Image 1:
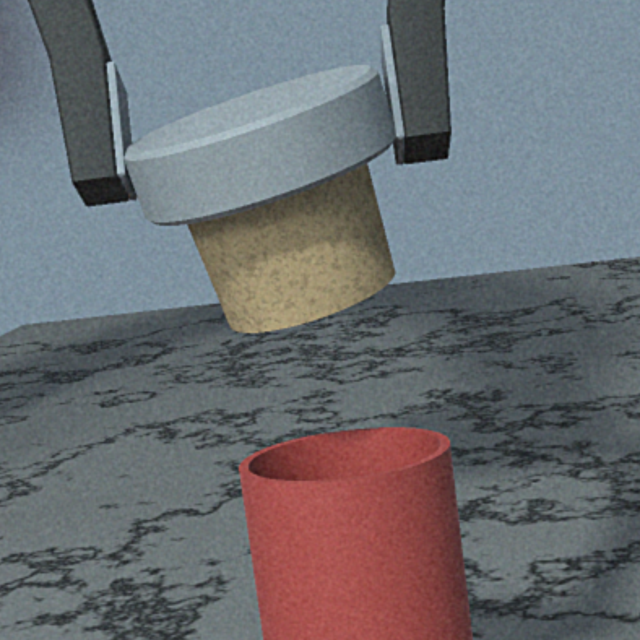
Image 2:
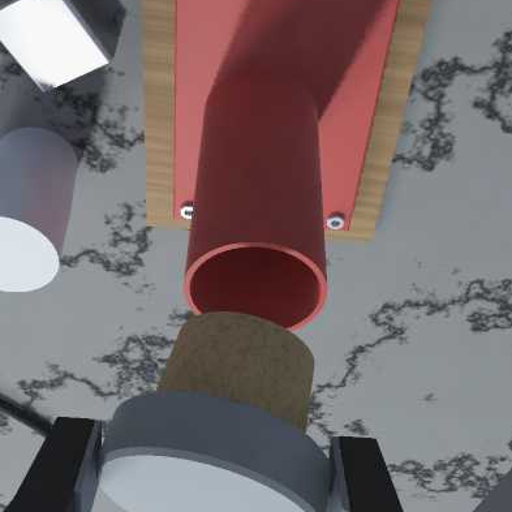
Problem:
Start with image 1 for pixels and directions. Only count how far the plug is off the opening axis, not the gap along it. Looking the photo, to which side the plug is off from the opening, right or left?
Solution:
Left
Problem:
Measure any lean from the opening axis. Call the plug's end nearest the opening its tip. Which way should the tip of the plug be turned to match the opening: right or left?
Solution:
Left
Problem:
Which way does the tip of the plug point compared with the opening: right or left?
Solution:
Right
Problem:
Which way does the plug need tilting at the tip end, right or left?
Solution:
Left
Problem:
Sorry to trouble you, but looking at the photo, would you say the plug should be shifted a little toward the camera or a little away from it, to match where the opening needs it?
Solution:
toward
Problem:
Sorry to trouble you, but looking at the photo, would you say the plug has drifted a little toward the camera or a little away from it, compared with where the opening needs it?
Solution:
away
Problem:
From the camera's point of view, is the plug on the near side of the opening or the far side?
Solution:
The far side.
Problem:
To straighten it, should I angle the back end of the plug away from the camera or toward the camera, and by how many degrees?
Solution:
Away from the camera, 7 degrees
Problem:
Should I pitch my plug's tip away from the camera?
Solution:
No.
